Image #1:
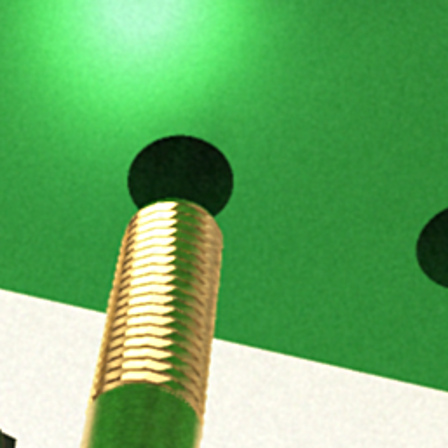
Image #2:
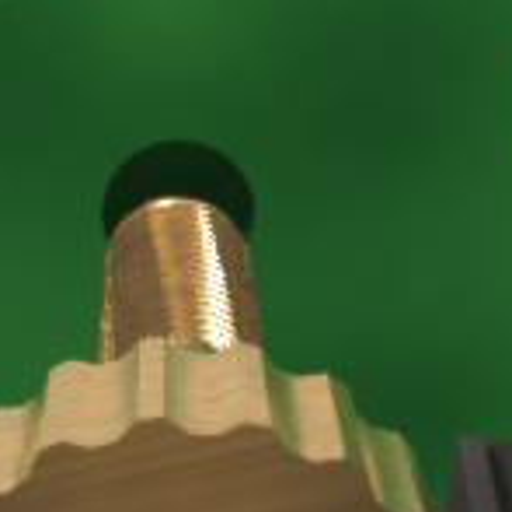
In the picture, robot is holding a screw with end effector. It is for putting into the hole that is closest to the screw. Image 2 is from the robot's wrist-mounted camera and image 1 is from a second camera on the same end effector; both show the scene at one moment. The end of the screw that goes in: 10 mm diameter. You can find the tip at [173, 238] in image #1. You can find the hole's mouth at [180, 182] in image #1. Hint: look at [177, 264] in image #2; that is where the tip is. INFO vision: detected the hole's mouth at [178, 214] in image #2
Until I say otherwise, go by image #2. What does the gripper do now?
It's lined up and straight, so guide it straight in.
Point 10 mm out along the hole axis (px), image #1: [172, 230]
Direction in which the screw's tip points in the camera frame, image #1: [0.22, -0.63, 0.75]
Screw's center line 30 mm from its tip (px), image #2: [181, 424]
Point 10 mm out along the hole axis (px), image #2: [178, 254]
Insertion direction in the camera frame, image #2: [0.12, -0.29, 0.95]
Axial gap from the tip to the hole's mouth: 11.7 mm
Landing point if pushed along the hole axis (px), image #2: [176, 217]
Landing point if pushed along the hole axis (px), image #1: [181, 181]
